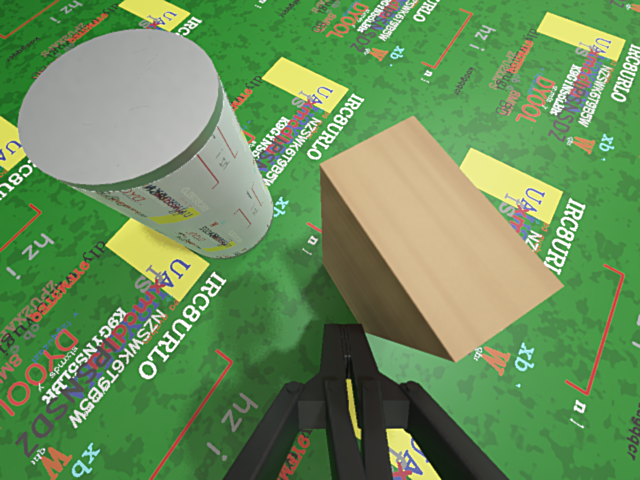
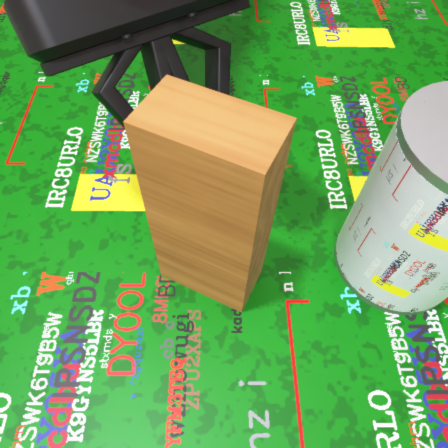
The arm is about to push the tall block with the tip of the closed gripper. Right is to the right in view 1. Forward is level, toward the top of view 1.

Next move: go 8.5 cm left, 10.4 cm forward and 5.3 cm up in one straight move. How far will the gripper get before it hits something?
About 8.2 cm
